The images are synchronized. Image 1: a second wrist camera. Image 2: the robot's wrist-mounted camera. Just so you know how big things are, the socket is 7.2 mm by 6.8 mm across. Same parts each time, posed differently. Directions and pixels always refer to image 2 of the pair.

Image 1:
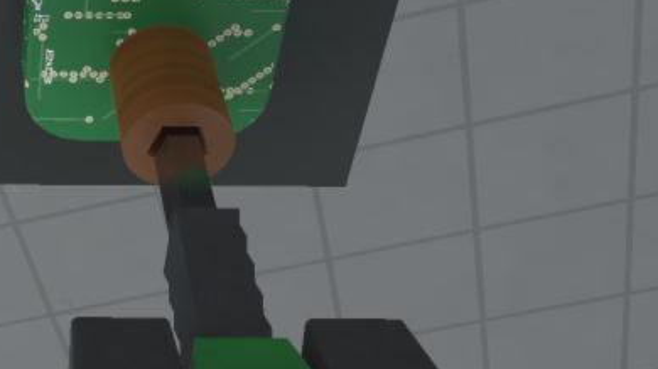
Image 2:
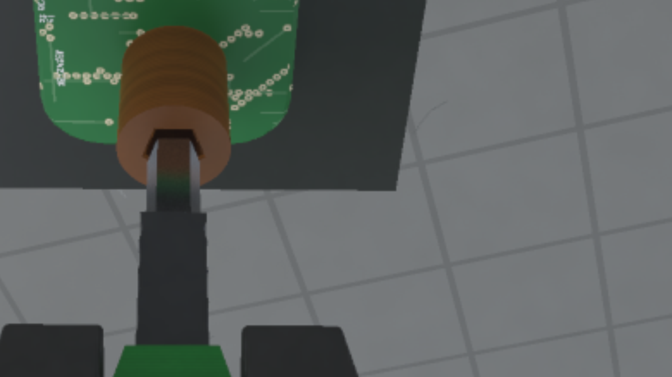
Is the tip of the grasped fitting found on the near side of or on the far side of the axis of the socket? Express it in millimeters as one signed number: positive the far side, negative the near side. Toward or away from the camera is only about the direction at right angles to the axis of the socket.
0
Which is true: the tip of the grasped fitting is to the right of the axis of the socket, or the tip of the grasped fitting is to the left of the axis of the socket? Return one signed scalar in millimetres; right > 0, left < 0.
0
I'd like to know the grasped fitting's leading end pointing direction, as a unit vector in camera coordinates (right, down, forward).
[0.00, -0.58, 0.81]

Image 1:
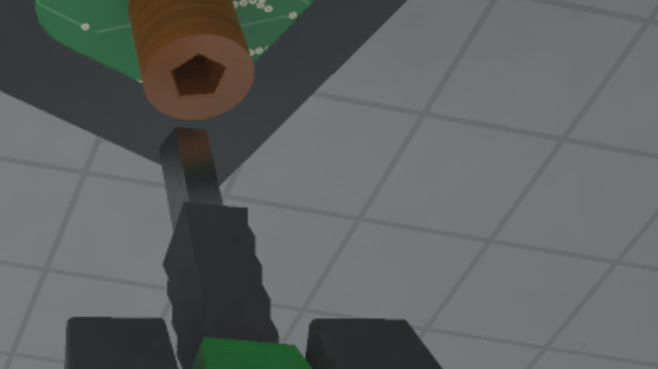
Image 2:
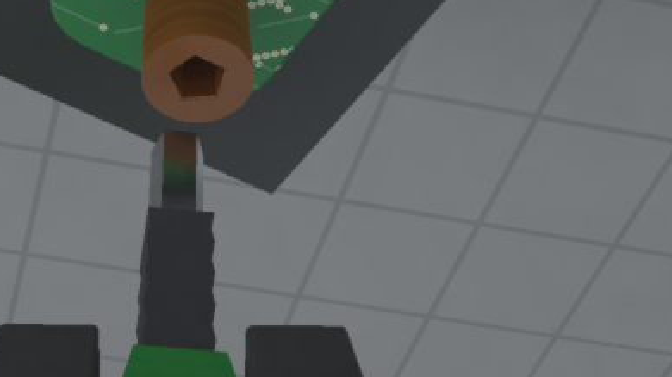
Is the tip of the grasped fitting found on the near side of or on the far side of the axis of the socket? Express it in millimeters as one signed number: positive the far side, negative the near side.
+4
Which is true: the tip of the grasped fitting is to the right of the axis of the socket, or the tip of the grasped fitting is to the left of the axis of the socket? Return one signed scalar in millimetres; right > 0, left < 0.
-2
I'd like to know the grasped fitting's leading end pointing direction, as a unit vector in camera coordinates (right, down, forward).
[0.02, -0.62, 0.79]
